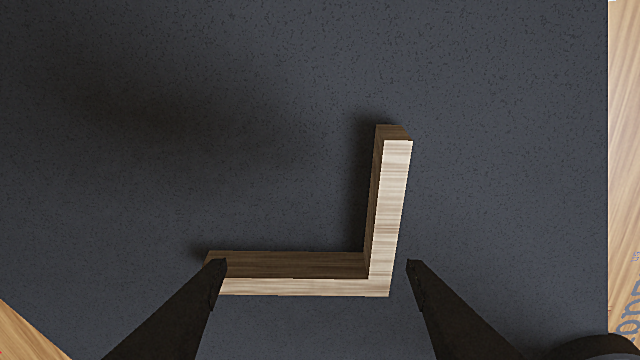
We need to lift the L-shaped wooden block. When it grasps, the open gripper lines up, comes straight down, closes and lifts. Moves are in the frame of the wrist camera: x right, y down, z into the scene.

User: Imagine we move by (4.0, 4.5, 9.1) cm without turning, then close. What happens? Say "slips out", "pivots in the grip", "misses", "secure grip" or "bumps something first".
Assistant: misses

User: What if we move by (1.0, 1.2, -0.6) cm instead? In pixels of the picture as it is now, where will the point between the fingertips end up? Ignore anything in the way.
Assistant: (341, 296)

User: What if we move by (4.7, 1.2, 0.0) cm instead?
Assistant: (425, 291)

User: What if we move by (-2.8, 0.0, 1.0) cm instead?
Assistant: (257, 258)

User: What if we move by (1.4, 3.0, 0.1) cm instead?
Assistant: (349, 332)

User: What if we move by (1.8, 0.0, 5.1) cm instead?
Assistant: (347, 241)

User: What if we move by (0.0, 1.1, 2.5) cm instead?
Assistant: (317, 272)
